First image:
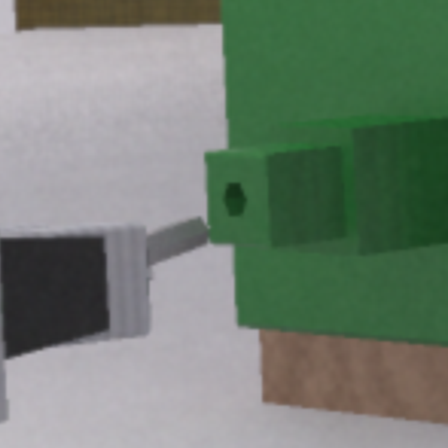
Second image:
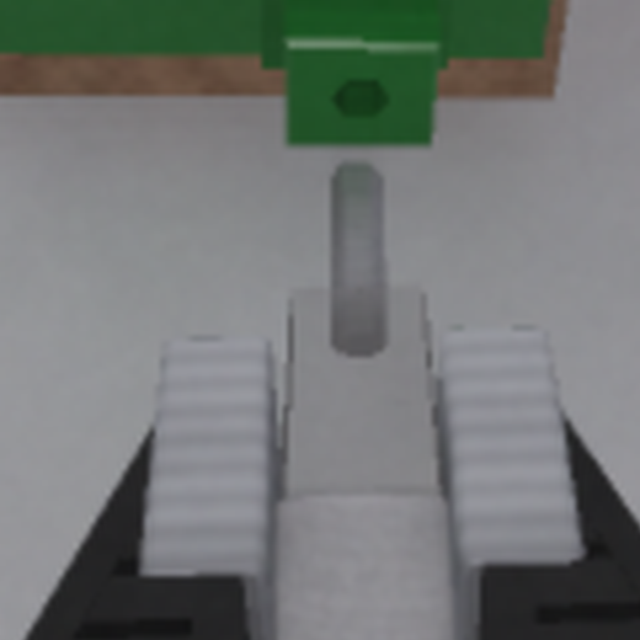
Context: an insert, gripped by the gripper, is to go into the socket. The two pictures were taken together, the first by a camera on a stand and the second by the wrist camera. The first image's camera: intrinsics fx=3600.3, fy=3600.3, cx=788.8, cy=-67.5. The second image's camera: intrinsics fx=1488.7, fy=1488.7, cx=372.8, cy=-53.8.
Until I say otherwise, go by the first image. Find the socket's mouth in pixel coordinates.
(234, 199)
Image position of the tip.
(199, 230)
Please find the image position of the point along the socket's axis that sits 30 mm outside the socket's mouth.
(8, 228)
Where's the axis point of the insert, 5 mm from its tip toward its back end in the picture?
(163, 243)
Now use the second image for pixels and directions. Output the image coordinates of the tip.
(356, 175)
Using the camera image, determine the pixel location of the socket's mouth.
(360, 99)
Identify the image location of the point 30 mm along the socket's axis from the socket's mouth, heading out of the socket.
(373, 461)
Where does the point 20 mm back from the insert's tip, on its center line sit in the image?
(360, 445)
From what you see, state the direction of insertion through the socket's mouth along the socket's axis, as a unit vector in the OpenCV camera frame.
[-0.03, -0.61, 0.79]
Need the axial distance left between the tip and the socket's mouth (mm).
4.8
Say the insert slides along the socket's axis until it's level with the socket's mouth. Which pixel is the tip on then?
(354, 127)
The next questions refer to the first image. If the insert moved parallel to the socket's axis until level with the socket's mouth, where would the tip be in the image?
(234, 225)
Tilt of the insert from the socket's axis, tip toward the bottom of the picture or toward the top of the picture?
Up
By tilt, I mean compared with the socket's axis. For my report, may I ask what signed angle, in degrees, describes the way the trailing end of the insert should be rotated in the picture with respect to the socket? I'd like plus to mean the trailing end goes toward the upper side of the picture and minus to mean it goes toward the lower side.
+11°
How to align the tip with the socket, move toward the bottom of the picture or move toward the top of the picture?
Up
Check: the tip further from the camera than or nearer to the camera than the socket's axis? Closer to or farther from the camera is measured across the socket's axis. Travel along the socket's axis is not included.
Further
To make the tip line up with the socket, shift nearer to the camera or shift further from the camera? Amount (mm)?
0.7 mm nearer
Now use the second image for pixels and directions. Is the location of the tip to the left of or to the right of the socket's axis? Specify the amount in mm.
0.5 mm left
